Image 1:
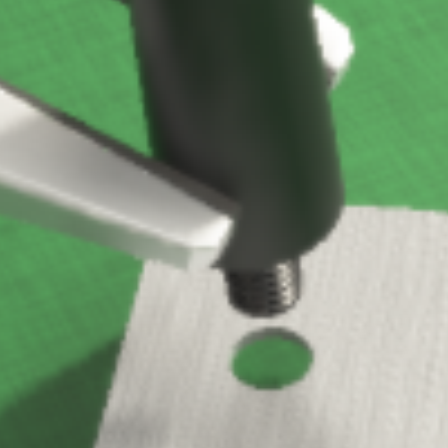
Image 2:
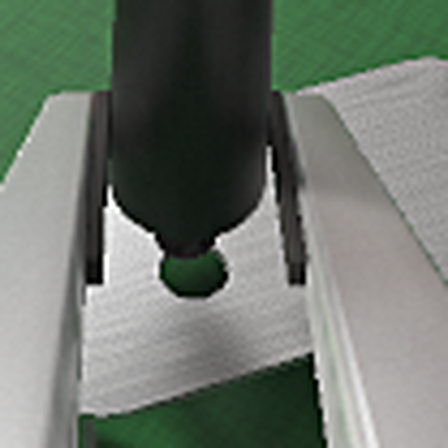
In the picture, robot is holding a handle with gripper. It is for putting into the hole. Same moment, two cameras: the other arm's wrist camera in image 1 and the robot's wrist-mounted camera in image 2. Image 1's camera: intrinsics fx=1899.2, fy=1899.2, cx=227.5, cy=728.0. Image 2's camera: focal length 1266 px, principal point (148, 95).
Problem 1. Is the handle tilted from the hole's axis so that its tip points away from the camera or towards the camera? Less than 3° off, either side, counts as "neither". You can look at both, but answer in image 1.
neither
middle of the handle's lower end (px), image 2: (184, 234)
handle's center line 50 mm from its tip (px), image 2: (193, 4)
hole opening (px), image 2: (194, 270)
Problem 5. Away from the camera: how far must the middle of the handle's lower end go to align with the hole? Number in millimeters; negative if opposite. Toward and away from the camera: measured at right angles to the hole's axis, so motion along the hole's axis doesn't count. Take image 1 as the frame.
-2
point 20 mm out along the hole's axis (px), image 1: (263, 246)
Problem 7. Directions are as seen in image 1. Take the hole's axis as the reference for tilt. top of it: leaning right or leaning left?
left
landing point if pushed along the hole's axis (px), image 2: (185, 274)
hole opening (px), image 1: (270, 358)
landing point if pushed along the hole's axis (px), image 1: (269, 349)
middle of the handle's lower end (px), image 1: (265, 292)
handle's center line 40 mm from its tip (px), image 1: (225, 35)
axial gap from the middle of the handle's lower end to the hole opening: 11 mm
